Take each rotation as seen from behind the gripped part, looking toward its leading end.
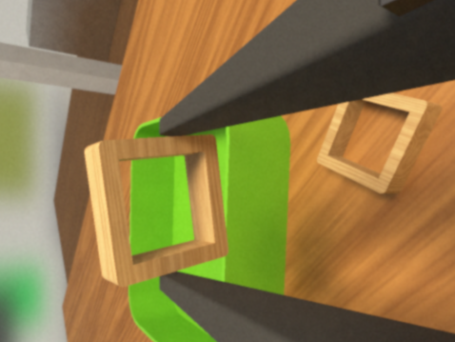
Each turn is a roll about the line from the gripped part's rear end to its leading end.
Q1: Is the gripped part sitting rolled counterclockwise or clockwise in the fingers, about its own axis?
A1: counterclockwise
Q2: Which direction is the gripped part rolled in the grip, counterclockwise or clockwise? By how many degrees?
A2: 8 degrees counterclockwise
